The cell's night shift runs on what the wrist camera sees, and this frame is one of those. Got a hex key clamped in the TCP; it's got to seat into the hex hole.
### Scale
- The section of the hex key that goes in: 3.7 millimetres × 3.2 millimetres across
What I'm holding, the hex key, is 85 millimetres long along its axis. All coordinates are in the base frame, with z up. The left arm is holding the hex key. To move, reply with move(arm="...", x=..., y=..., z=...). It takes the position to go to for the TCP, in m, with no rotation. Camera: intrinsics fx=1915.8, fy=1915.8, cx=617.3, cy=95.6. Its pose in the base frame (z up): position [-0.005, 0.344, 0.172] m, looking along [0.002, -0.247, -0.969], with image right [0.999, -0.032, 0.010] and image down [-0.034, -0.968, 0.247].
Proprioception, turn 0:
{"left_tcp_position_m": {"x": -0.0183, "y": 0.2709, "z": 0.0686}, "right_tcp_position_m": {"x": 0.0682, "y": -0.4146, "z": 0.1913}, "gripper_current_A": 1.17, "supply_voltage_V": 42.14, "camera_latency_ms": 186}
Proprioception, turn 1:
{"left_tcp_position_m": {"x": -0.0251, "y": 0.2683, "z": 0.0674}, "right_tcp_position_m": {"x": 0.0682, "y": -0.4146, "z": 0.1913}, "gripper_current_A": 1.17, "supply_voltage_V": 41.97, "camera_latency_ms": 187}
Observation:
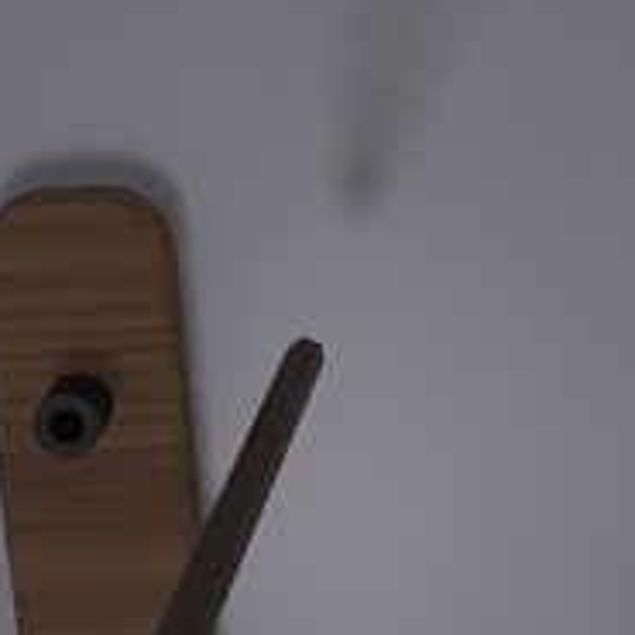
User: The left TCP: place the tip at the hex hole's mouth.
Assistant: move(arm="left", x=-0.0503, y=0.2590, z=0.0612)
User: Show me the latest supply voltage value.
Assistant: 41.97 V
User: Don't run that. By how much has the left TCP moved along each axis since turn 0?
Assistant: {"x": -0.0068, "y": -0.0026, "z": -0.0012}
